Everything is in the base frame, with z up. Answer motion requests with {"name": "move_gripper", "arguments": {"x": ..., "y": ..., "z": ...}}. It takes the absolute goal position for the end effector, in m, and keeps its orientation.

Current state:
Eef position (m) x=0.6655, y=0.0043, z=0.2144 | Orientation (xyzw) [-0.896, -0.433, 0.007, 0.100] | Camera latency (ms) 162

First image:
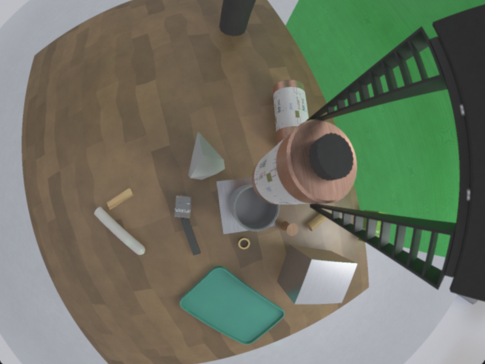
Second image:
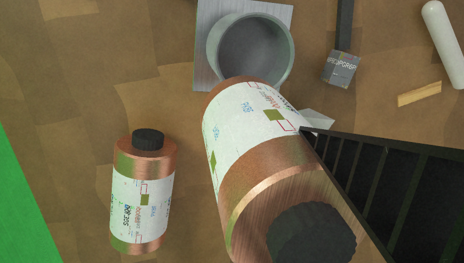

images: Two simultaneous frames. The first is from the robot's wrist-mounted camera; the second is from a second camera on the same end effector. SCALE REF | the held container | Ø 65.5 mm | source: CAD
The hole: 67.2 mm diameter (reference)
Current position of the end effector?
x=0.6655, y=0.0043, z=0.2144
